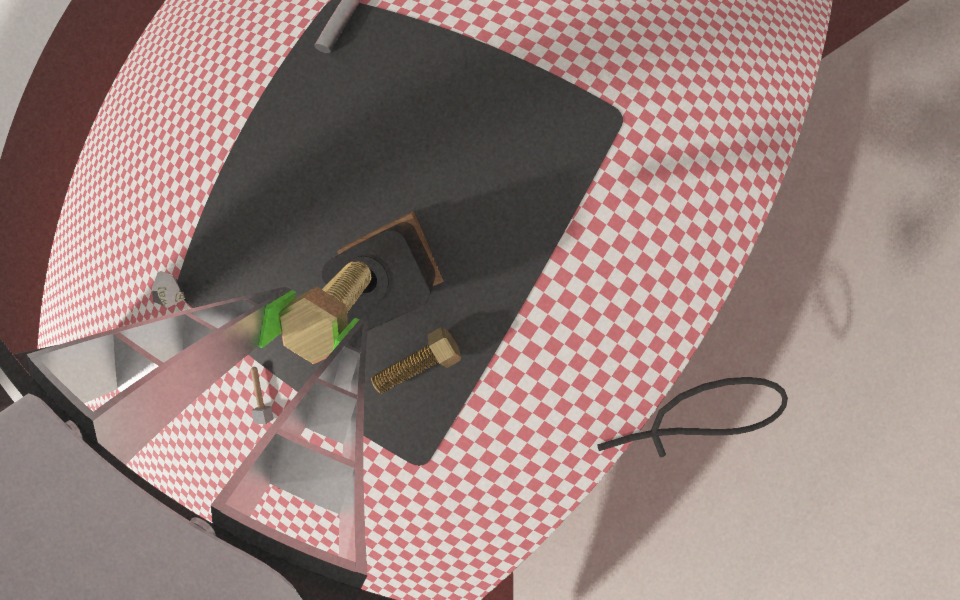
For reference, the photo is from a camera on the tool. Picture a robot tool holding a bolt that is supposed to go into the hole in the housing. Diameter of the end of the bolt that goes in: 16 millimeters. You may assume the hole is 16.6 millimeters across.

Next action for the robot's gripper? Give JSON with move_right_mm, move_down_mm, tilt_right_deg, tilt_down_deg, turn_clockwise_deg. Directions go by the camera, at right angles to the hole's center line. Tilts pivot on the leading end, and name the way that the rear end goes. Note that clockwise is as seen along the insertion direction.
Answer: {"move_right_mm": -5.5, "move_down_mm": 11.9, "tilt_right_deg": 2, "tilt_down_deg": -6, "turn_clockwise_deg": 0}

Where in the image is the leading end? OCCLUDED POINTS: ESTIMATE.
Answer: (357, 274)

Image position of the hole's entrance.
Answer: (363, 281)

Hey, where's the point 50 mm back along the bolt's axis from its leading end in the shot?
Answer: (324, 312)

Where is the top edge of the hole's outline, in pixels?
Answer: (362, 268)

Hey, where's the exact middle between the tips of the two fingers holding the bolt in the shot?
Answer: (320, 322)

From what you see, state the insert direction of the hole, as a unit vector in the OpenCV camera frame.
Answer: [-0.04, -0.30, 0.95]

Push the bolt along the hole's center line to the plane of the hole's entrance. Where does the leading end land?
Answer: (370, 262)

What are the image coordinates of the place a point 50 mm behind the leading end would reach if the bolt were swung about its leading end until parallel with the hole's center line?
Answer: (327, 302)

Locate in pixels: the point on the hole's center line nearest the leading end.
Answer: (350, 295)
